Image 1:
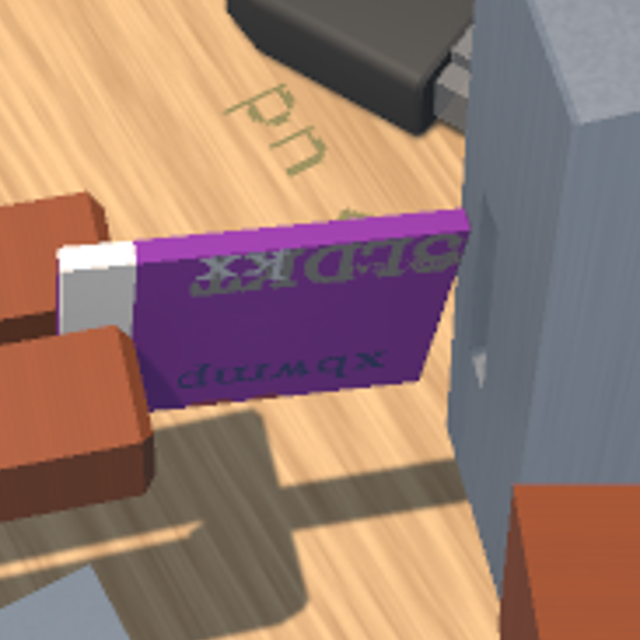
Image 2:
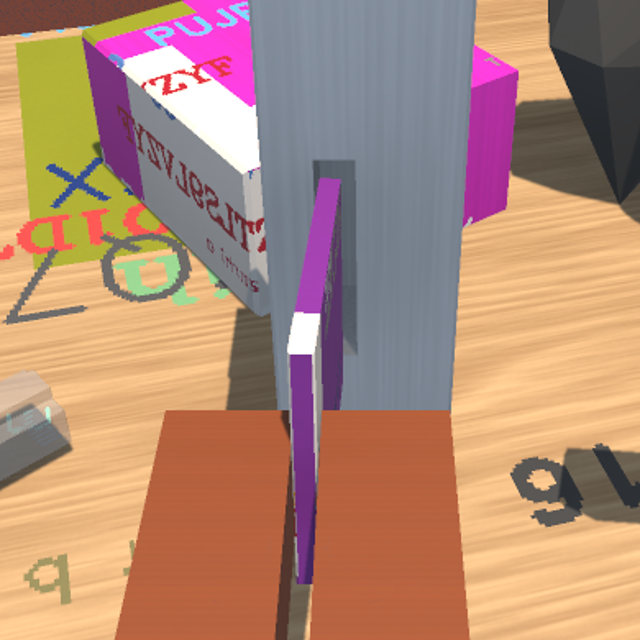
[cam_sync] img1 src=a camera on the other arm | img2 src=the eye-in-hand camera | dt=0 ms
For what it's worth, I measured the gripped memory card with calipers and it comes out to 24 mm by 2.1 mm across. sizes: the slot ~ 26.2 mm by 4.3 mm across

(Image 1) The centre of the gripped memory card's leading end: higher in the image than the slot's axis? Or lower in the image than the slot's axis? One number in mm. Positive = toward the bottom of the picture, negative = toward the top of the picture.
-0.4
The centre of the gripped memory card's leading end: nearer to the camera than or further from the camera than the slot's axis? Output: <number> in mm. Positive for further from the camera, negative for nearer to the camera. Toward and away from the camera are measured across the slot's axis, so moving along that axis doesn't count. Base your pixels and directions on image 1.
0.1
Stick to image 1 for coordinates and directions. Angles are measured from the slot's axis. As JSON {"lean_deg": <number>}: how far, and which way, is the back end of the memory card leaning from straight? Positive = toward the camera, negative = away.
{"lean_deg": 7}
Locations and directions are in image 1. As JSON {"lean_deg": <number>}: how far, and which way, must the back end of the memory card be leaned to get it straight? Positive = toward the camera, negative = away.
{"lean_deg": -7}
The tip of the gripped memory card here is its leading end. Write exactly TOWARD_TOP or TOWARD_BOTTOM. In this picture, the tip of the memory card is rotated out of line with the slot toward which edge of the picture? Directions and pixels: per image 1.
TOWARD_BOTTOM
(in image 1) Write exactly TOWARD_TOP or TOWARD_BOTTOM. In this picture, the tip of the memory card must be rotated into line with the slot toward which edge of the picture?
TOWARD_TOP
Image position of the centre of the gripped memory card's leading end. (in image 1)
(441, 299)
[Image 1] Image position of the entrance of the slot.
(482, 295)
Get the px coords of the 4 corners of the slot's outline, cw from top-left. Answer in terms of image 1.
(482, 188), (498, 233), (482, 390), (469, 349)
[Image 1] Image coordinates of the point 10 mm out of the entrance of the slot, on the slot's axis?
(365, 321)
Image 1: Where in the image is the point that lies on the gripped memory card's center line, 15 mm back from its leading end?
(264, 318)
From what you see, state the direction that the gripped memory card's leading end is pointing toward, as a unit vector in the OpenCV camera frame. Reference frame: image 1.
[0.98, -0.10, 0.17]
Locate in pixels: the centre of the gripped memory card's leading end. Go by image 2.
(332, 283)
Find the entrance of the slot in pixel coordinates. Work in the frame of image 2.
(336, 264)
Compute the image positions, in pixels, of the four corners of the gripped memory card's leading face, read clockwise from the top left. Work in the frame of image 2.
(319, 177), (340, 177), (343, 378), (324, 377)
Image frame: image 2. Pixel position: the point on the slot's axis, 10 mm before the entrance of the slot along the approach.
(334, 324)
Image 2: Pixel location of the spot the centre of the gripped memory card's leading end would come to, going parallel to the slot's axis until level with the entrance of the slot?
(332, 263)
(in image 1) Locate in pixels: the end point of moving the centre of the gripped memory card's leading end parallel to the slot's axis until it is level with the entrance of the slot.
(481, 291)
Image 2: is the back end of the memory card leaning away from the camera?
no
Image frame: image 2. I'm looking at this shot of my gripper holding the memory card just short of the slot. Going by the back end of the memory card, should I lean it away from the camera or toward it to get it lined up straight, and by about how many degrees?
Away from the camera, 9°
